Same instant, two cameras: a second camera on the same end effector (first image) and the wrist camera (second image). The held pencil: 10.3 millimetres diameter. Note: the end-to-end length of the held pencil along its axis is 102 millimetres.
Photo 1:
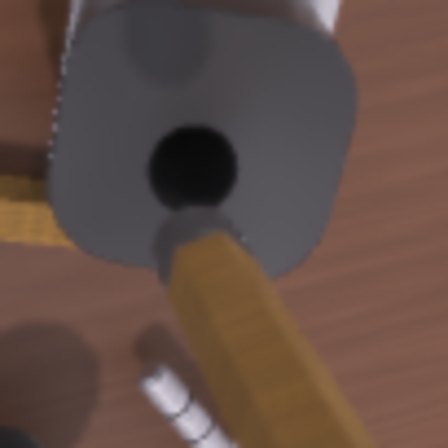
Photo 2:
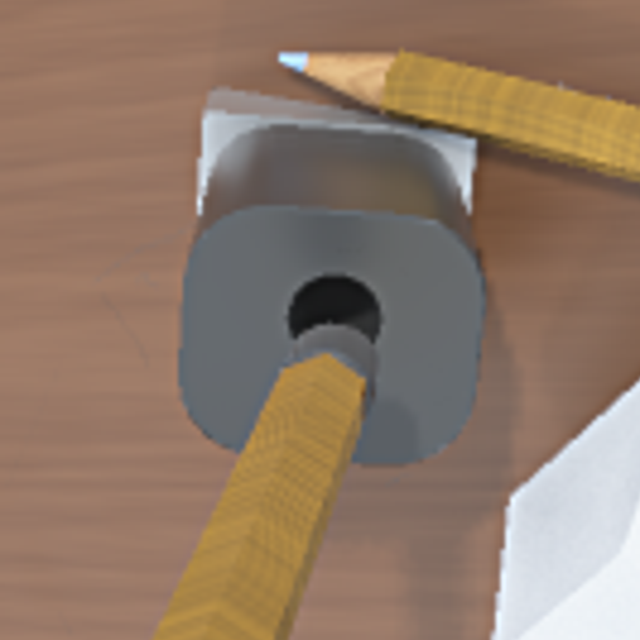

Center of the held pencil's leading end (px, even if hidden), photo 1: [194, 247]
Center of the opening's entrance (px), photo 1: [192, 170]
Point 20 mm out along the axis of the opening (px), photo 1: [197, 215]
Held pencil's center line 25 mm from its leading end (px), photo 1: [237, 326]
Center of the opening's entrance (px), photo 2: [334, 319]
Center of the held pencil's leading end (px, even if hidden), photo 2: [335, 364]
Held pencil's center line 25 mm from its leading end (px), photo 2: [299, 452]
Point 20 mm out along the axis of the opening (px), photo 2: [335, 376]
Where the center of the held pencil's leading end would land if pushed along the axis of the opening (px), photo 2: [335, 297]
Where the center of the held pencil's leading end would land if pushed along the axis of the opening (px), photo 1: [189, 191]
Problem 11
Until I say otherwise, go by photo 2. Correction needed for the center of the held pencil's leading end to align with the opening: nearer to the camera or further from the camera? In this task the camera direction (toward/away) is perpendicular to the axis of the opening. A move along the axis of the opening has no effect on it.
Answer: Further
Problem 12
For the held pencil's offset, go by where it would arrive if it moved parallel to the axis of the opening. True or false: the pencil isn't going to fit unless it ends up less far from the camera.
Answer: False
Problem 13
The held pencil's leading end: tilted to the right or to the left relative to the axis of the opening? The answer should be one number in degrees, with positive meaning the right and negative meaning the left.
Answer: 8
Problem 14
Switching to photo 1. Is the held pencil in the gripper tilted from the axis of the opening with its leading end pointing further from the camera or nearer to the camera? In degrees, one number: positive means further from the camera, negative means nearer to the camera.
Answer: -2
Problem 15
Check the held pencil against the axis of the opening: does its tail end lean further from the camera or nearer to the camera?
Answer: Further
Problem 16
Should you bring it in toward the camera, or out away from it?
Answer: In toward the camera
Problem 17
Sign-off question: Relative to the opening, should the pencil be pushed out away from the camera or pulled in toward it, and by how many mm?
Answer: In toward the camera, 2.7 mm
